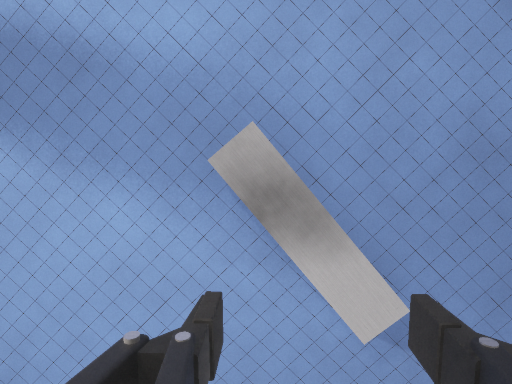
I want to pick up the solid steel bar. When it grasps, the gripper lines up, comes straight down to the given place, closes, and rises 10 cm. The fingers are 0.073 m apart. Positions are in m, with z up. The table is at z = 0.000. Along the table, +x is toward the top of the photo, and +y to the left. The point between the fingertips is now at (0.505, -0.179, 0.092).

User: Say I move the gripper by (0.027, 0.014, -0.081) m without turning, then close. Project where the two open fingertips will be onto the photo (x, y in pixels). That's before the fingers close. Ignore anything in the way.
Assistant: (218, 214) and (333, 214)

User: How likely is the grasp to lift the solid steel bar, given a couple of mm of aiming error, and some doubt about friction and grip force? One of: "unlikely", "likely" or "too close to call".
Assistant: unlikely

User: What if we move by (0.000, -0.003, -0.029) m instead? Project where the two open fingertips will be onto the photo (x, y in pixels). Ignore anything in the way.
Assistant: (237, 287) and (388, 289)

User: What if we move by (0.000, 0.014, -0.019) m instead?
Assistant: (199, 295) and (359, 298)

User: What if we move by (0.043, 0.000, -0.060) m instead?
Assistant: (237, 192) and (367, 192)
